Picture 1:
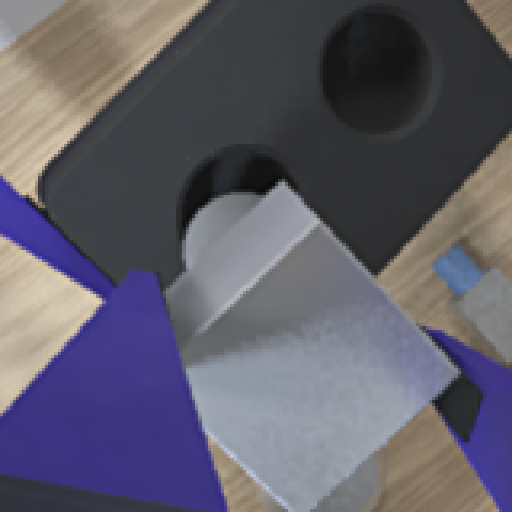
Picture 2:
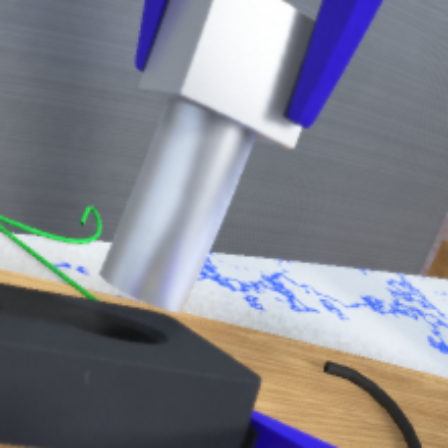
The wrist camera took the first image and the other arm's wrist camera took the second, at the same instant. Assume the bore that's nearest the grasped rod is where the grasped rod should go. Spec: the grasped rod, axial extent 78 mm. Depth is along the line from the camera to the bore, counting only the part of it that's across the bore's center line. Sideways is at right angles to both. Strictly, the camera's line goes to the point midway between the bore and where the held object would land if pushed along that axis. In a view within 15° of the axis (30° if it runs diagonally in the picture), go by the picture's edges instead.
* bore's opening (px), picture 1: (245, 214)
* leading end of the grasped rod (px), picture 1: (240, 249)
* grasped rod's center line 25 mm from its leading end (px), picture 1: (257, 280)
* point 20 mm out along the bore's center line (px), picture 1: (276, 231)
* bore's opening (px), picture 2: (109, 324)
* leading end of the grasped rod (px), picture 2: (141, 291)
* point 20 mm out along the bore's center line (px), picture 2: (127, 247)
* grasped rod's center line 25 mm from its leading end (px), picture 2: (179, 200)
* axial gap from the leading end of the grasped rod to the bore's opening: 9.7 mm
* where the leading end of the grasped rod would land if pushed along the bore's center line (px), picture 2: (132, 327)
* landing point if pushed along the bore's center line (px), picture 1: (227, 240)

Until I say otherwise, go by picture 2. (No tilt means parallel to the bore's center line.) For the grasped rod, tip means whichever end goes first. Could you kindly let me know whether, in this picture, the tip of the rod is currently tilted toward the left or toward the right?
The tip is tilted toward the left.

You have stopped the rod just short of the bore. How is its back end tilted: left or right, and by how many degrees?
Right, 10°

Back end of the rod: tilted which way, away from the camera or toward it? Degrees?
Toward the camera, 3°

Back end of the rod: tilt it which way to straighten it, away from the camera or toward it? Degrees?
Away from the camera, 3°

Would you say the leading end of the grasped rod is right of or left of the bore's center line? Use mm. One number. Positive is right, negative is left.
5.8

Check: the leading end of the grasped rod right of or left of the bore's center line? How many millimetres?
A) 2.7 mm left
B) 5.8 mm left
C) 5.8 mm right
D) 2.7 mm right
C

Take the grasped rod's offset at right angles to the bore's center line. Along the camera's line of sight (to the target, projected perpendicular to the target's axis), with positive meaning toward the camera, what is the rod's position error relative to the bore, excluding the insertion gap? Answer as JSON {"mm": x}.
{"mm": -3.5}
